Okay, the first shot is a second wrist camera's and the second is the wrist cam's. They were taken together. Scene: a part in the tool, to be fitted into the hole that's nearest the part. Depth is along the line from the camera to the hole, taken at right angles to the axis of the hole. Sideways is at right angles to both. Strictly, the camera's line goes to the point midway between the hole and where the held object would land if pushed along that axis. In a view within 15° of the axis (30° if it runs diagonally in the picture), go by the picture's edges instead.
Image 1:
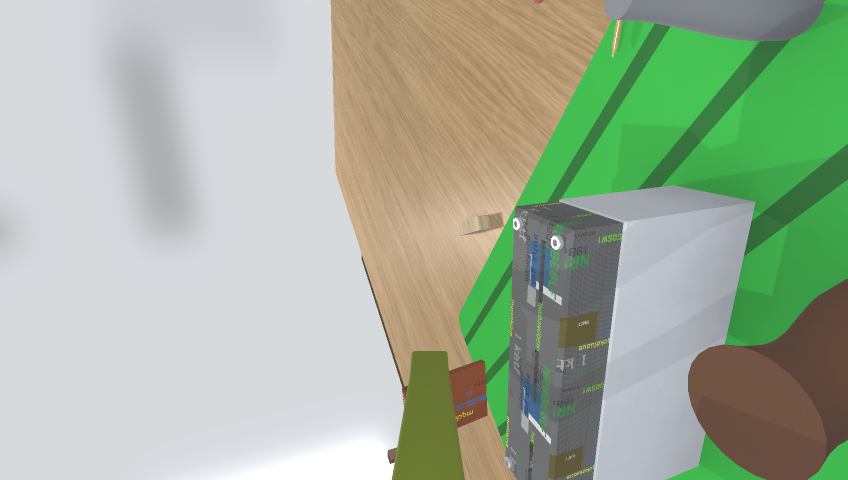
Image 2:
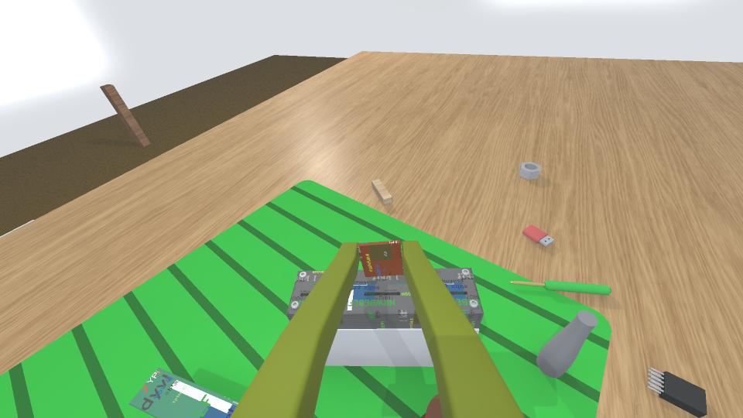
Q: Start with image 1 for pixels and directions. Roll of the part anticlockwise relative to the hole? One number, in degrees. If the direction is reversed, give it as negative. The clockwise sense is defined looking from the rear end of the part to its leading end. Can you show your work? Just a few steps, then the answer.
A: Across its leading end, its midline runs from (483, 360) to (486, 413)
Matched to the hole, that would run from (484, 360) to (486, 413)
So it's rolled about 1° anticlockwise
Answer: 1
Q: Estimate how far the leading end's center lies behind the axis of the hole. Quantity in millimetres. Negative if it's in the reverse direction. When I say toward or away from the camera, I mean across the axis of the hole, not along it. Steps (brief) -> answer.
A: Image 1: leading end at (485, 387), hole at (535, 376)
Image 2: leading end at (384, 274), hole at (382, 293)
Let g be the gap along the axis, d the offset away from image 1's camera, and s the offset downward in image 1
s ≈ -1.1 mm
In image 1 it looks 19.1 mm out along the axis: 0.88 g + 0.48 d = 19.1
In image 2 it looks 2.6 mm across the axis (right is positive): -0.59 d - 0.81 s = 2.6
Solving: g = 23.3 mm, d = -2.9 mm
Answer: -2.9
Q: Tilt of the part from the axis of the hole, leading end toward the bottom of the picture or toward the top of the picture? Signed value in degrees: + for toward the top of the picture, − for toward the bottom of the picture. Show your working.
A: Leading end at (485, 387)
10 mm back along its center line: (461, 396)
If it were straight, that would be at (460, 394)
The difference has a component of 2.5 px toward the bottom of the picture
At about 2.91 px/mm, that's 2.5 / 2.91 = 0.9 mm
Its rear end leans asin(0.9 / 10) = 5° that way, so its leading end points toward the top of the picture
Answer: 5
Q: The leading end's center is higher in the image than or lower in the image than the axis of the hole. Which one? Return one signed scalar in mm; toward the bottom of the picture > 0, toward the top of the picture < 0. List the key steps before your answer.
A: Leading end at (485, 387), hole at (535, 376)
Gap along the axis ≈ 23.2 mm
Pushed straight in, it lands at (537, 373)
Its miss has a component of 3.0 px toward the top of the picture
Scale that way ≈ 2.71 px/mm
Offset = 3.0 / 2.71 = 1.1 mm
Answer: -1.1
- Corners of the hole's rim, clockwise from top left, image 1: (535, 348), (539, 352), (535, 404), (532, 400)
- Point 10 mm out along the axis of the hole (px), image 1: (513, 383)
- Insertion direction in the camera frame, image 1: [0.94, -0.13, 0.33]
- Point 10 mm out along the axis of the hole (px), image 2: (381, 285)
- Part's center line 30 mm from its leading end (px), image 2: (378, 245)
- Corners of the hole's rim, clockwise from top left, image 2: (364, 292), (399, 291), (400, 295), (364, 295)
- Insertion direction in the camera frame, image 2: [0.08, 0.76, 0.65]
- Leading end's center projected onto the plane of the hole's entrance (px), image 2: (386, 295)
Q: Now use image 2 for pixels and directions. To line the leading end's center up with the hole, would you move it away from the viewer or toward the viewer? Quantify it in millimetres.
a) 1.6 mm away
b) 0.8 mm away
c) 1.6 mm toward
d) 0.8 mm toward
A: a
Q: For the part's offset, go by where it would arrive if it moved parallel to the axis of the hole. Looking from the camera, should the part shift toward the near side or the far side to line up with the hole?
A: Far side
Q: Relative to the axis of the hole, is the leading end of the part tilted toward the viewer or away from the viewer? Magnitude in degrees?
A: Away, 4°
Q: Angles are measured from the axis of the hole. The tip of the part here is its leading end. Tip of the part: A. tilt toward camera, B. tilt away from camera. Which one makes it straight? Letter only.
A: A
